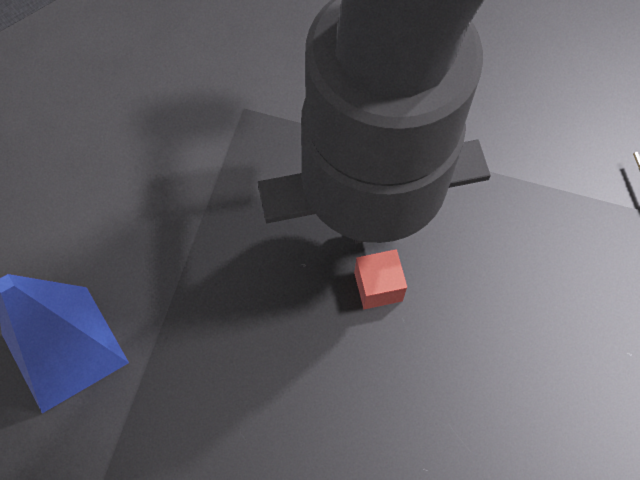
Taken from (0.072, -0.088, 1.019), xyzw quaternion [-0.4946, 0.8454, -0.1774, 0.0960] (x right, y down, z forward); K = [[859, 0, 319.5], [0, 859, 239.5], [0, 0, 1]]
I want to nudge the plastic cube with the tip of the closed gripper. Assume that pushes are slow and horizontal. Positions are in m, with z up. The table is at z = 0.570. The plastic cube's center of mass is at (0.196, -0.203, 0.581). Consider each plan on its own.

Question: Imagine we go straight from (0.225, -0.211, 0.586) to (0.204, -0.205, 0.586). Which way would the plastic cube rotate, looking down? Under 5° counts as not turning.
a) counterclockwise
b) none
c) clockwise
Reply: b

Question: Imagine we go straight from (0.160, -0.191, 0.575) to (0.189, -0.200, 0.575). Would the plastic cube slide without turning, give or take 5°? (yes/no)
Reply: yes

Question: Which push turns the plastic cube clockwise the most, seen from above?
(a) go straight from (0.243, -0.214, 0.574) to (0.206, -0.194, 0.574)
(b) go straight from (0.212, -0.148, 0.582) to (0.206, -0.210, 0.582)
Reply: (b)

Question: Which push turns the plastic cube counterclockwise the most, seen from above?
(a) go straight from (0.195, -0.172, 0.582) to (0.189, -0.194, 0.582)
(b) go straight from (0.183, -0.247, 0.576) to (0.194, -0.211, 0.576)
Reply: (a)

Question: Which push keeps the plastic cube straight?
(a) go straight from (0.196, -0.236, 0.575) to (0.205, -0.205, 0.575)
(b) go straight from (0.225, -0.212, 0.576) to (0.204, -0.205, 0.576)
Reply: (b)
